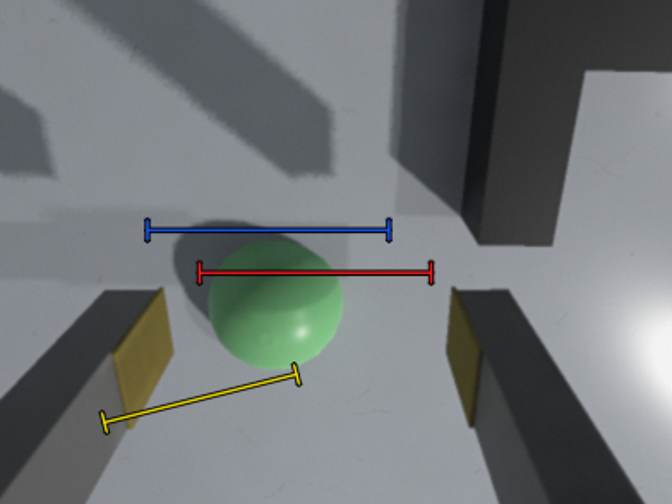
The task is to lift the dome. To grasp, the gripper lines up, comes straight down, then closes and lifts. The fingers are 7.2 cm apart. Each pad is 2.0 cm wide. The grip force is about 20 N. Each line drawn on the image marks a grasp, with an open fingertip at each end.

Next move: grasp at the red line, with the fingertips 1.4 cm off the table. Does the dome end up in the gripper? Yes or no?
No
